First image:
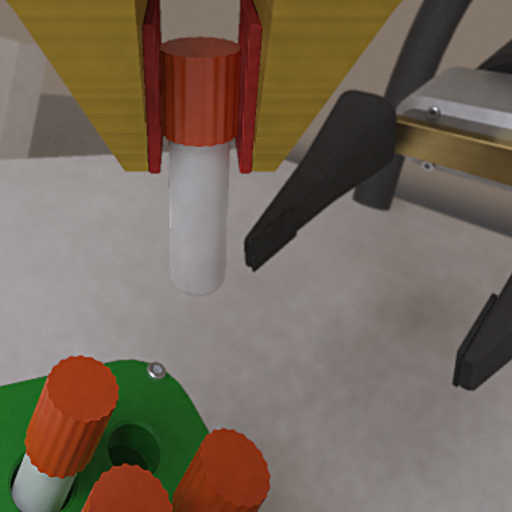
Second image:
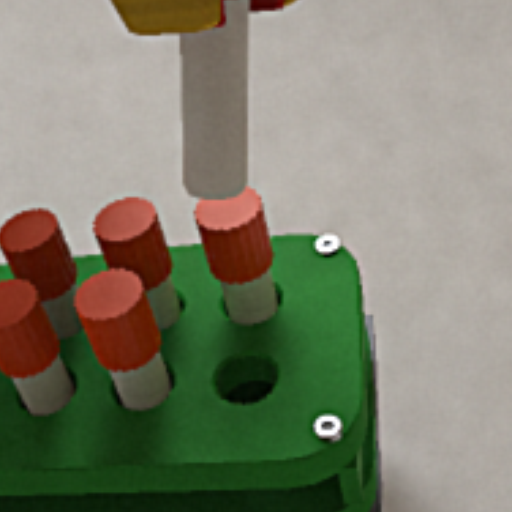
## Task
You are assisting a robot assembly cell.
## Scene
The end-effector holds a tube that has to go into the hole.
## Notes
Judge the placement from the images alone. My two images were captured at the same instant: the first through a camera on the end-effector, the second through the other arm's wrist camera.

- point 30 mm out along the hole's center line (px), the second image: [209, 246]
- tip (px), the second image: [215, 189]
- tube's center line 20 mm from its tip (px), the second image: [214, 47]
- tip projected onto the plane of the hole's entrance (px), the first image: [122, 437]
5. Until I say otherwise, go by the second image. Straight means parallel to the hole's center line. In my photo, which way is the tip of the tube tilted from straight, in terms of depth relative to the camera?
Toward the camera
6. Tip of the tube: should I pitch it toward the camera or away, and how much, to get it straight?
Away, 17°
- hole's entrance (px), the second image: [245, 377]
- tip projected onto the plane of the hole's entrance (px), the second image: [261, 368]
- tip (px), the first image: [198, 278]
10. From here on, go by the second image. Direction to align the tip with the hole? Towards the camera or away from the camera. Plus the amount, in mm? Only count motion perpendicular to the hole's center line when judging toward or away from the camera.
towards, 0.9 mm
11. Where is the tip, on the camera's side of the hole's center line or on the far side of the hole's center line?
far side
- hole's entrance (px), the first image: [135, 448]
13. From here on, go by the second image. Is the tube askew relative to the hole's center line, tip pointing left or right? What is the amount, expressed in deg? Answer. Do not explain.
left, 14°
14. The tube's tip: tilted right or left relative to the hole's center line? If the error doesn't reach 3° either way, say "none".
left
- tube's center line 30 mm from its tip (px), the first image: [199, 111]
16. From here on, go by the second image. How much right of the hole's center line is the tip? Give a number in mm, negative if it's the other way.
3.0
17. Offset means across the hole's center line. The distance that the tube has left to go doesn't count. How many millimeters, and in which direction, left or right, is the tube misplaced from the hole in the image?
3.0 mm, right
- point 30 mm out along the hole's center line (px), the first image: [193, 330]
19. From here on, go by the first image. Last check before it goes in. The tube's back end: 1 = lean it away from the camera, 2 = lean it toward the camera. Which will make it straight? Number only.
1
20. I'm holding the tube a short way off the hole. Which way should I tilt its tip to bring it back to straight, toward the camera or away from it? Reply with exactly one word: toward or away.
toward
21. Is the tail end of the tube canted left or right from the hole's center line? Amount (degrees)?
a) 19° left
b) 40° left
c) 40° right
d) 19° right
a
